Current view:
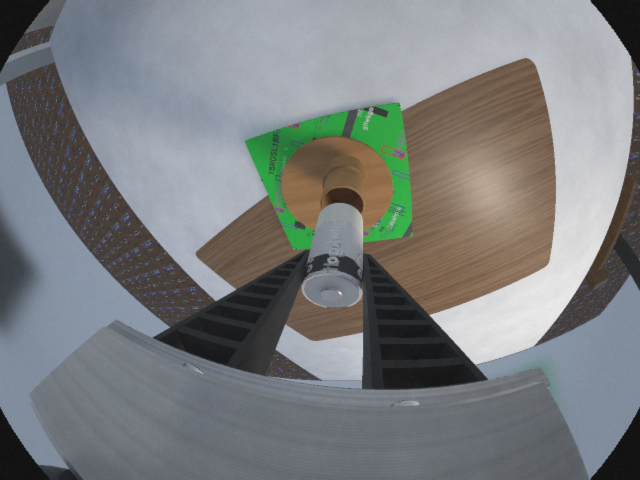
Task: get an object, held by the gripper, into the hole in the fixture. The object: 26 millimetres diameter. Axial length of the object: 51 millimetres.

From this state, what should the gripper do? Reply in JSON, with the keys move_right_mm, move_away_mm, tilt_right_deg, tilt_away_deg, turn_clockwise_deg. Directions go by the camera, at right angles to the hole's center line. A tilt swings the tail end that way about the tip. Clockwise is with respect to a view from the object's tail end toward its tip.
{"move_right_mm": 0.2, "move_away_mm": 0.0, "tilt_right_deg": 0, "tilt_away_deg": 0, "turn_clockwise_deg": 0}
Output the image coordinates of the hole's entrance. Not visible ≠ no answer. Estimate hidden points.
(342, 205)
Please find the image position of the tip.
(340, 221)
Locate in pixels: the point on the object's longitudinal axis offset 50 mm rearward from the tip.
(331, 293)
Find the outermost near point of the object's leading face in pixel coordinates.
(342, 202)
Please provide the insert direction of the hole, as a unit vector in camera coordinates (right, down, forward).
[0.14, -0.66, 0.74]
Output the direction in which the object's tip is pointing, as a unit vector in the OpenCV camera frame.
[0.14, -0.66, 0.74]
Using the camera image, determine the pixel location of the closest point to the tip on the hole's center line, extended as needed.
(340, 221)
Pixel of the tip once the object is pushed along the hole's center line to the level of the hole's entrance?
(342, 205)
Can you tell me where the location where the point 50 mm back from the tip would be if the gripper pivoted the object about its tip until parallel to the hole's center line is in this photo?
(331, 292)
